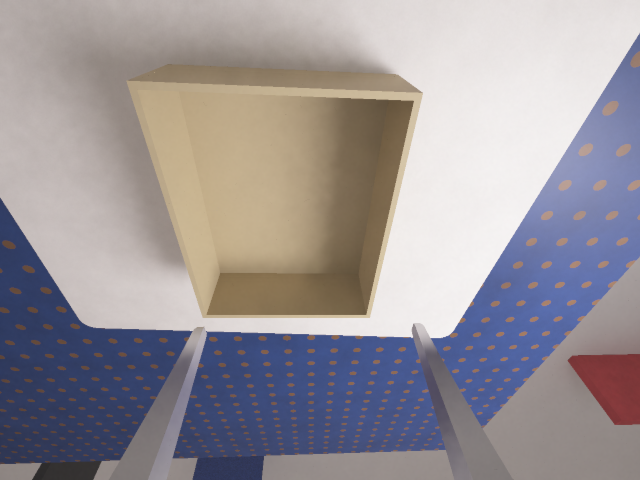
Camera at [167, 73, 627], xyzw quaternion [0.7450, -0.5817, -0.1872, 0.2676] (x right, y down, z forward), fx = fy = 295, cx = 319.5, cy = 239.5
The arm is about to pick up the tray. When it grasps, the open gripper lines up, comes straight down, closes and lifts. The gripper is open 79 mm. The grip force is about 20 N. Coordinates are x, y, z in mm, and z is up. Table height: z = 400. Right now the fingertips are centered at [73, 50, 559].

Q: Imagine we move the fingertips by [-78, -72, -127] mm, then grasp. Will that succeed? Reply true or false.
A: true
